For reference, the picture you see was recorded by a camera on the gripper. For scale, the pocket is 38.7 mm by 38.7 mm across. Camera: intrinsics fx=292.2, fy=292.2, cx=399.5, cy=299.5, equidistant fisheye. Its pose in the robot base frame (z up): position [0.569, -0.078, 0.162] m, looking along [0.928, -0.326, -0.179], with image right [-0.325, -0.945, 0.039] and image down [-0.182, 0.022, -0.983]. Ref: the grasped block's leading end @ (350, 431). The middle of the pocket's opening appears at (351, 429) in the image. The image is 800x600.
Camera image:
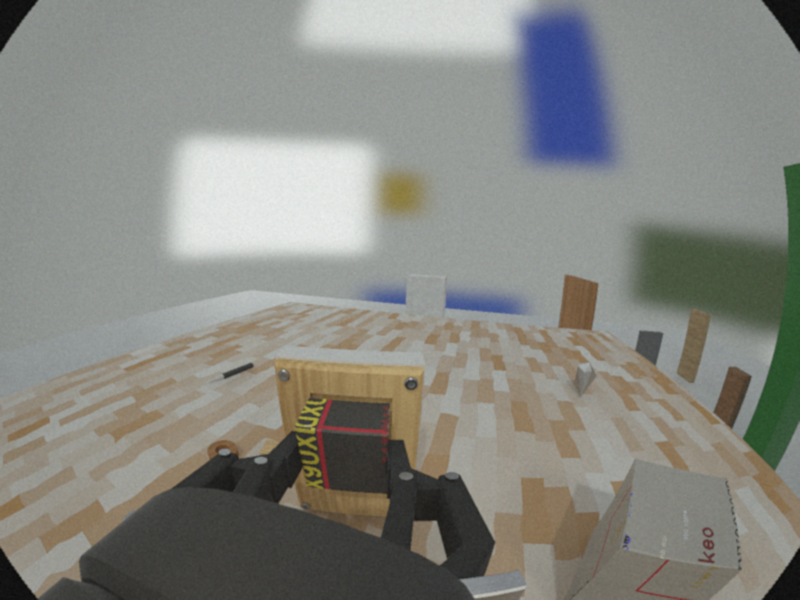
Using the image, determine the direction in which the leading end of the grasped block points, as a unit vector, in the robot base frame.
[0.95, -0.32, 0.04]
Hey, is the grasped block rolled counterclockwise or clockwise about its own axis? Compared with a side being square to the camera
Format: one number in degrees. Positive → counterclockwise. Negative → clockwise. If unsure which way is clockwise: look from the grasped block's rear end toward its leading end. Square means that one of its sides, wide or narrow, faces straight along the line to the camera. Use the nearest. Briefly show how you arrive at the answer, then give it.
Across its leading end, its midline runs from (315, 428) to (387, 433)
Square to the camera, that would run from (315, 422) to (386, 439)
So it's rolled about 12° counterclockwise
Final answer: 12
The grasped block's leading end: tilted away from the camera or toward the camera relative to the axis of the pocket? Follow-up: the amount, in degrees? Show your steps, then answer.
Leading end at (350, 431)
20 mm back along its center line: (344, 459)
If it were straight, that would be at (344, 458)
The difference has a component of 1.2 px away from the camera
At about 1.65 px/mm, that's 1.2 / 1.65 = 0.7 mm
Its rear end leans asin(0.7 / 20) = 2° that way, so its leading end points toward the camera
Final answer: Toward, 2°
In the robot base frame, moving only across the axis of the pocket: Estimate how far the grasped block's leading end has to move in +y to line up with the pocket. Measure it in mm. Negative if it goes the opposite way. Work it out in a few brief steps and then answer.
Move right ≈ 0.3 mm, along [-0.31, -0.92, -0.22]
Move away from the camera ≈ 0.1 mm, along [0.07, 0.21, -0.98]
y: 0.3 × -0.92 + 0.1 × 0.21 = -0.3 mm
Final answer: -0.3
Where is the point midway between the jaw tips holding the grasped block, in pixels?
(346, 451)
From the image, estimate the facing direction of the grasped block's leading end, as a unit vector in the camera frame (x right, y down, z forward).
[-0.01, -0.22, 0.98]
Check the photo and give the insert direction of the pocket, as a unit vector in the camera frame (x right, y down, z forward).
[-0.01, -0.18, 0.98]
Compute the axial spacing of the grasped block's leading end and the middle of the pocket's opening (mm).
1.9 mm
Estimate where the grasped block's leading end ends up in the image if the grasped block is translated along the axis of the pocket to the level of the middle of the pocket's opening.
(351, 429)
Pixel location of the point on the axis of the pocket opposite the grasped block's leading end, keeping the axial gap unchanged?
(351, 431)
